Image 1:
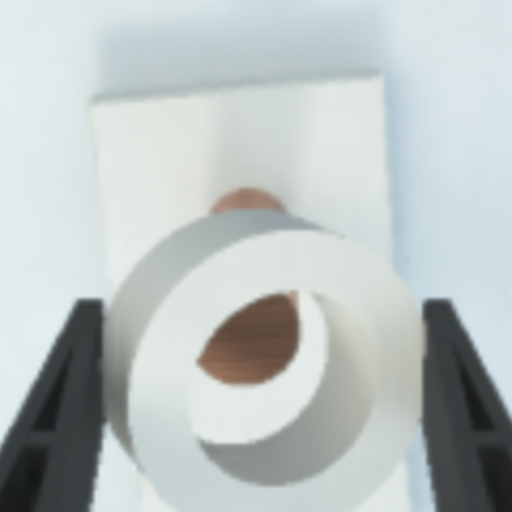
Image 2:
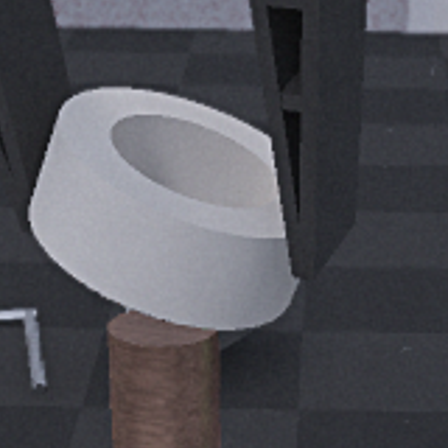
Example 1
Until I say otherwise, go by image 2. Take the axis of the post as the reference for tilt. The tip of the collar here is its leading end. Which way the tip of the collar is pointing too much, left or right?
It points too much to the left.
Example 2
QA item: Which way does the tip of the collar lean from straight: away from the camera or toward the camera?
The tip leans 10° away from the camera.
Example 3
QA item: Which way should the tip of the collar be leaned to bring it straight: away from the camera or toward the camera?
The tip should be leaned 10° toward the camera.
